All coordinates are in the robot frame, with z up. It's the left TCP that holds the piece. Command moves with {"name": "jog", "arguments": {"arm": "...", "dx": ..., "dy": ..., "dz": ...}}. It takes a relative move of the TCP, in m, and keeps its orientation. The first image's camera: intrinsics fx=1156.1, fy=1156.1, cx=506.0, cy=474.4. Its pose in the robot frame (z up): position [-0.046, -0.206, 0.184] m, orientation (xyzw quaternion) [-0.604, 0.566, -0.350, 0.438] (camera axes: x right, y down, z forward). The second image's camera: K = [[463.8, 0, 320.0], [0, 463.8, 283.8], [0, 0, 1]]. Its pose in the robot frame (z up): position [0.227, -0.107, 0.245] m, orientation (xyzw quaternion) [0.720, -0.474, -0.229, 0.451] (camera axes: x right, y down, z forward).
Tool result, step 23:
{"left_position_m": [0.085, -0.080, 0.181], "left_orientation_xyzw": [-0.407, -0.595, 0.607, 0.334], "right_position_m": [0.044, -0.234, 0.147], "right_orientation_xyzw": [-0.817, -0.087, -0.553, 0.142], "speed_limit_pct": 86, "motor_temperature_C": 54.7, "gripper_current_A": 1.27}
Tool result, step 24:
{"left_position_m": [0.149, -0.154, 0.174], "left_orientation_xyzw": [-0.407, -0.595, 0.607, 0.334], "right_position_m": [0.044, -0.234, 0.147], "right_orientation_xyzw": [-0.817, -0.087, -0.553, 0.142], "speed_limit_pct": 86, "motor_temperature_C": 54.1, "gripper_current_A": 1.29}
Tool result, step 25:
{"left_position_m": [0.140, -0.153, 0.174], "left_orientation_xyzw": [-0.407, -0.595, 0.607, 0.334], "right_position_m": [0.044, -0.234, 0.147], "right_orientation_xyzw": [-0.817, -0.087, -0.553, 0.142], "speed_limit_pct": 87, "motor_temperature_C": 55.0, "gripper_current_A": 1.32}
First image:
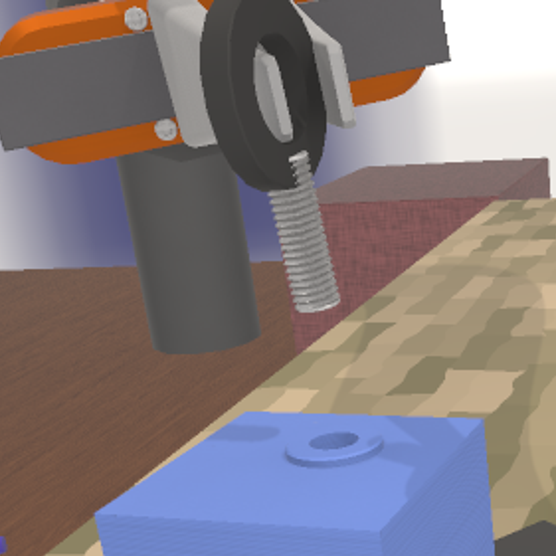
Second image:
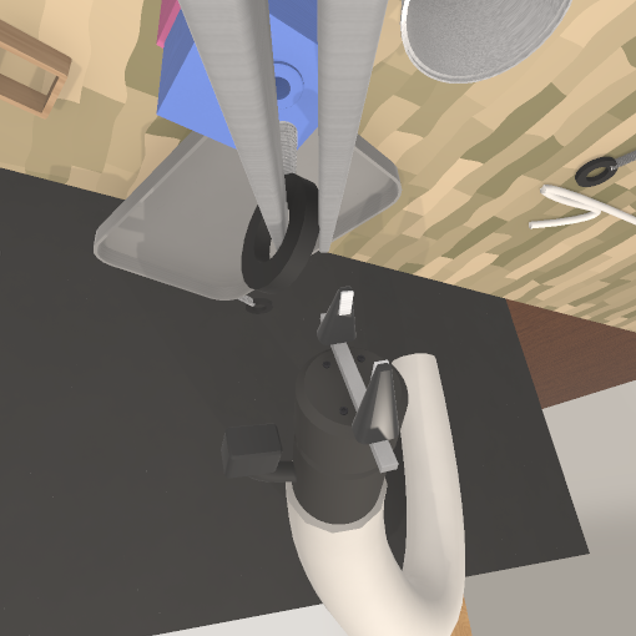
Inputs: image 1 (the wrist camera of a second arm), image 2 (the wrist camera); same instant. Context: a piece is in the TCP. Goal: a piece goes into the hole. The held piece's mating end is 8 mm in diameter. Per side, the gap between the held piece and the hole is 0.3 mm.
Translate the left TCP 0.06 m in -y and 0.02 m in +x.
{"name": "jog", "arguments": {"arm": "left", "dx": 0.020, "dy": -0.060, "dz": 0.000}}

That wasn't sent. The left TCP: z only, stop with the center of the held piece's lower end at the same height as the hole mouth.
{"name": "jog", "arguments": {"arm": "left", "dx": 0.000, "dy": 0.000, "dz": -0.023}}

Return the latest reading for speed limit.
87%

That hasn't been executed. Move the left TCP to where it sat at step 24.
{"name": "jog", "arguments": {"arm": "left", "dx": 0.009, "dy": -0.001, "dz": 0.000}}
